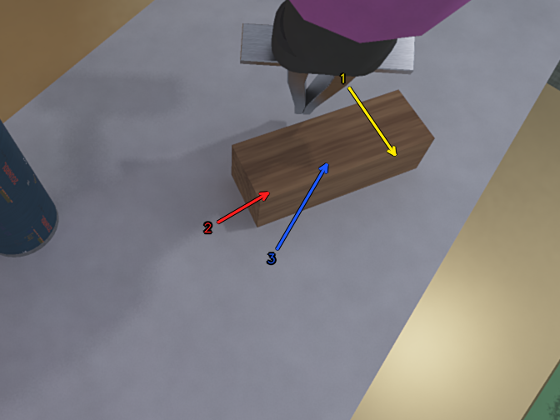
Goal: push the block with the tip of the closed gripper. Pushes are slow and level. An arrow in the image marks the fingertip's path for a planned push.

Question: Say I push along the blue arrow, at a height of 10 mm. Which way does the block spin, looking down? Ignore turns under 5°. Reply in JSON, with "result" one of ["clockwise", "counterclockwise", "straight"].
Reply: {"result": "clockwise"}
